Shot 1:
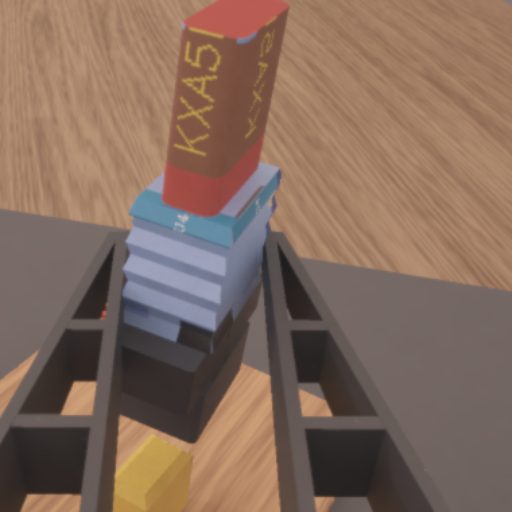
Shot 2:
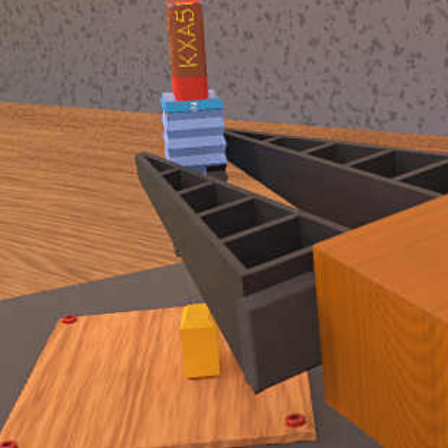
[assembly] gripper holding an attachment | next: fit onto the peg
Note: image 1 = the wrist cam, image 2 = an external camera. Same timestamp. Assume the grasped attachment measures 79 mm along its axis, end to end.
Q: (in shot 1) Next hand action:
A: Tilt the attachment's top 2.2° left, pivoting on its lower end. Turn it 7.5° clockwise, as seen from its top. Move the attachment 5 mm left and 1 mm closer to the camera. Then push it straight on.
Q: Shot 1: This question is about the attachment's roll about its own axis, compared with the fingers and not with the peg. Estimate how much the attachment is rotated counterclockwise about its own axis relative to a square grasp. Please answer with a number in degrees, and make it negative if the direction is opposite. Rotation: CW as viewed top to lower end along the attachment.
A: -23.2
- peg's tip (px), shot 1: [149, 464]
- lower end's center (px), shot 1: [178, 388]
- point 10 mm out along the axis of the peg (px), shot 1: [152, 432]
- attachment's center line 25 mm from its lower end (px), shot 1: [194, 293]
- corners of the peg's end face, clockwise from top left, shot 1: [154, 436], [182, 450], [144, 494], [115, 479]
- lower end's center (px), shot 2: [201, 244]
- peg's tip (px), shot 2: [197, 311]
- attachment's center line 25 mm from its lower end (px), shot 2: [195, 170]
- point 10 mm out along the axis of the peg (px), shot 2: [194, 283]
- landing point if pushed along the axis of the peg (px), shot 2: [208, 307]
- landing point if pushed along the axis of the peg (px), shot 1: [171, 462]
